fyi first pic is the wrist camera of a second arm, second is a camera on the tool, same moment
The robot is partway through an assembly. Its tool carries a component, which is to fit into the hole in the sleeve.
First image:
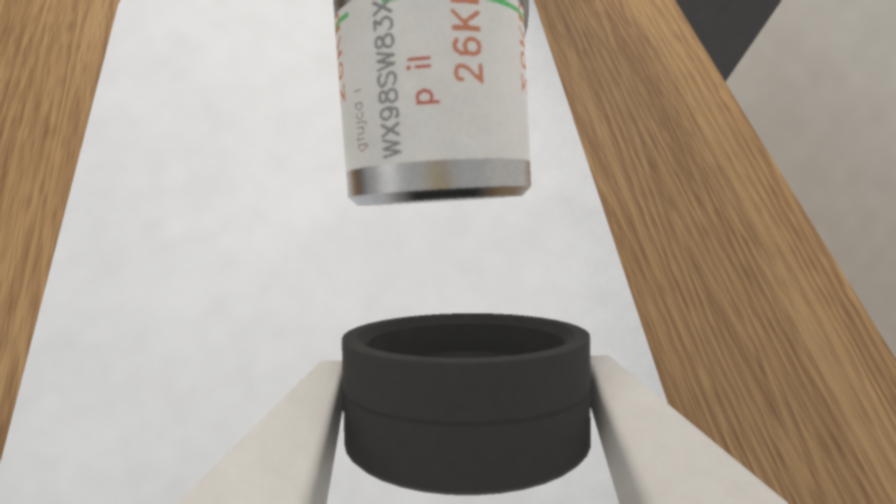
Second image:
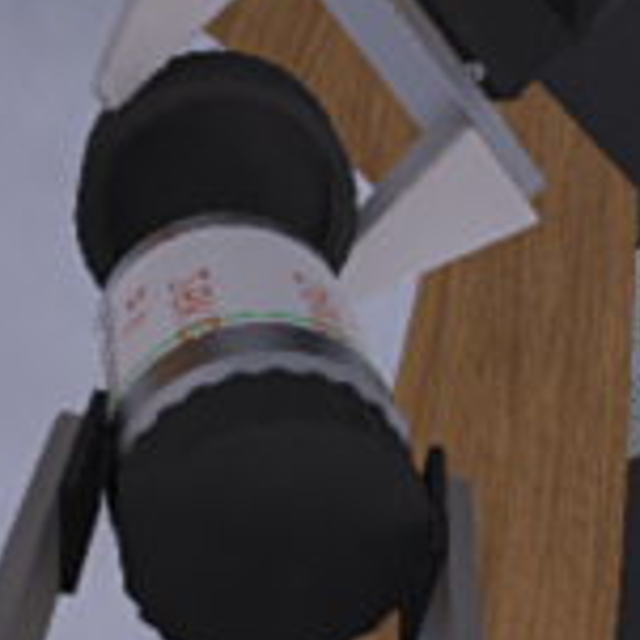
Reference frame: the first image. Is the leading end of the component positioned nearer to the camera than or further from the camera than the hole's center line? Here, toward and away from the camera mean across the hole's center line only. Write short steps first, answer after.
The first image: leading end at [440, 201], hole at [465, 332]
The second image: leading end at [219, 324], hole at [217, 217]
Let g be the gap along the axis, d the offset away from the first image's camera, and s the offset to the right in the first image
s ≈ -5.2 mm
In the first image it looks 30.2 mm out along the axis: 0.98 g + 0.19 d = 30.2
In the second image it looks -2.4 mm across the axis (right is positive): -0.86 d - 0.5 s = -2.4
Solving: g = 29.7 mm, d = 5.8 mm
=> further
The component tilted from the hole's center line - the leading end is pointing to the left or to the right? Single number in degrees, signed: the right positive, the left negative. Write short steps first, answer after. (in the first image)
Leading end at [440, 201]
30 mm back along its center line: [432, 69]
If it were straight, that would be at [438, 70]
The difference has a component of 5.7 px to the left
At about 4.36 px/mm, that's 5.7 / 4.36 = 1.3 mm
Its back end leans asin(1.3 / 30) = 2° that way, so its leading end points to the right
=> 2
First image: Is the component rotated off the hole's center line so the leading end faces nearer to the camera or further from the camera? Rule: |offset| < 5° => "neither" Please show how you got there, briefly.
If it were straight, the component would be seen about 93° from end-on
It's seen about 91° from end-on
Its back end leans 93 - 91 = 2° nearer to the camera, so its leading end points further from the camera
=> neither
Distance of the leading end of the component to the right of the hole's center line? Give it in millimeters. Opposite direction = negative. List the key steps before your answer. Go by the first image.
Leading end at [440, 201], hole at [465, 332]
Gap along the axis ≈ 29.7 mm
Pushed straight in, it lands at [442, 327]
Its miss has a component of 22.6 px to the left
Scale that way ≈ 4.35 px/mm
Offset = 22.6 / 4.35 = 5.2 mm
=> -5.2
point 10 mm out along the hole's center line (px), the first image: [464, 287]
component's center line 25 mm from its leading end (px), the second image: [238, 399]
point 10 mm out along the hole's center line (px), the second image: [220, 237]
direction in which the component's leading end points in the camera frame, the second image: [-0.25, -0.53, 0.81]
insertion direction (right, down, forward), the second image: [-0.19, -0.52, 0.83]
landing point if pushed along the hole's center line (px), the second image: [210, 254]
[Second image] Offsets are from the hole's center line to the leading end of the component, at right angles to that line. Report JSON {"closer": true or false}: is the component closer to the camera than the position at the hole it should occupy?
{"closer": false}
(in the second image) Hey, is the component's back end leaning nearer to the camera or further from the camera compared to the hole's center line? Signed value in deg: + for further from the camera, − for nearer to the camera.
1
